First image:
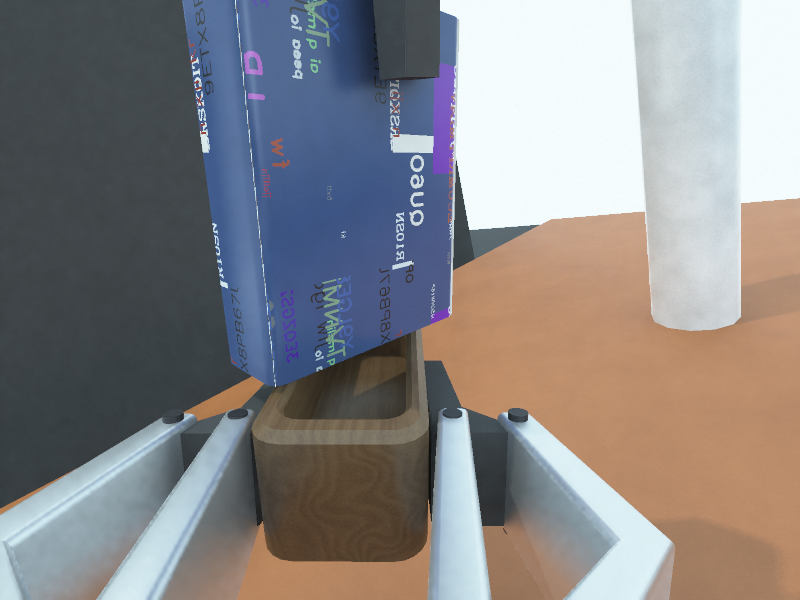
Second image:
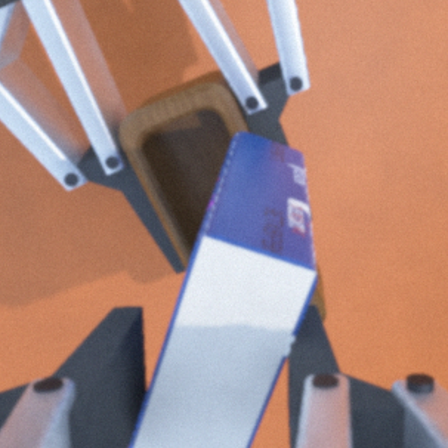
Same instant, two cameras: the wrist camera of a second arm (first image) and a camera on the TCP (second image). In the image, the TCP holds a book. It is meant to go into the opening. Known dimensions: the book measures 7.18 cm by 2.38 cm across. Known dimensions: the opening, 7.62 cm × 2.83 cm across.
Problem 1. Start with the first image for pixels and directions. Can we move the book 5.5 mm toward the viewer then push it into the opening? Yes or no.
No. Roll the book 42° anticlockwise, as seen from its tail end. Then make that move, and slide it straight in.

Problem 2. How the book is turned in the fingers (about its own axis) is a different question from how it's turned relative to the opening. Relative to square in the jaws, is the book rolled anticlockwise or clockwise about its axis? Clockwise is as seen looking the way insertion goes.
clockwise
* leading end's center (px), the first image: (354, 335)
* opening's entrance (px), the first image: (359, 347)
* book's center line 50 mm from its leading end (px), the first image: (347, 167)
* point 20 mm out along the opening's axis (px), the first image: (356, 283)
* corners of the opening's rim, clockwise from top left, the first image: (333, 308), (406, 308), (405, 416), (276, 415)
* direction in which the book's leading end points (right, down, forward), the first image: [0.01, 0.95, 0.30]
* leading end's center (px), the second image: (237, 241)
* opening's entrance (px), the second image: (225, 227)
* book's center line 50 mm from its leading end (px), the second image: (223, 311)
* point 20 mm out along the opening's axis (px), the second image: (219, 250)
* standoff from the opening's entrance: 1.8 mm
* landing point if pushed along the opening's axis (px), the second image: (237, 239)
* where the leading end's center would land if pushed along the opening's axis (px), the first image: (354, 340)

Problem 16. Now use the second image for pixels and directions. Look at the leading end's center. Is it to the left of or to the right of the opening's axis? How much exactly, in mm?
right, 4.7 mm

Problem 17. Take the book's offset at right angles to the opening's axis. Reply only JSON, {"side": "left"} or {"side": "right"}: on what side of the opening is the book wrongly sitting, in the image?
{"side": "right"}
